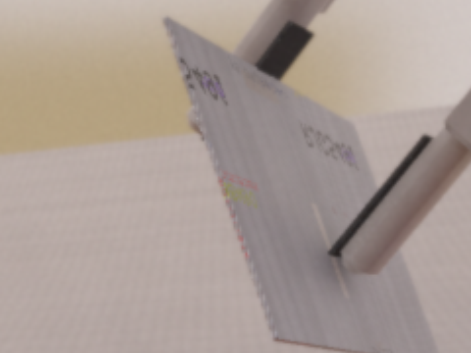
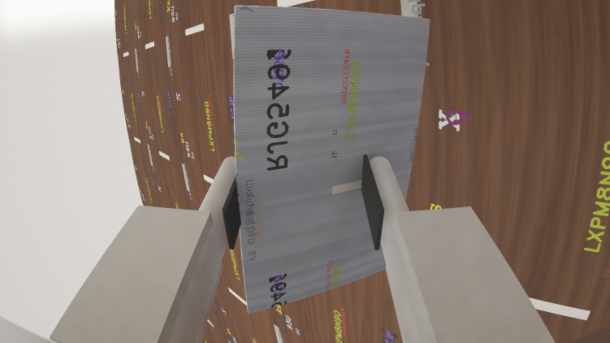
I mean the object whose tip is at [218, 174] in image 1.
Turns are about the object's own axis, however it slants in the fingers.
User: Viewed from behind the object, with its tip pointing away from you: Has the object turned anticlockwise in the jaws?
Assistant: Yes
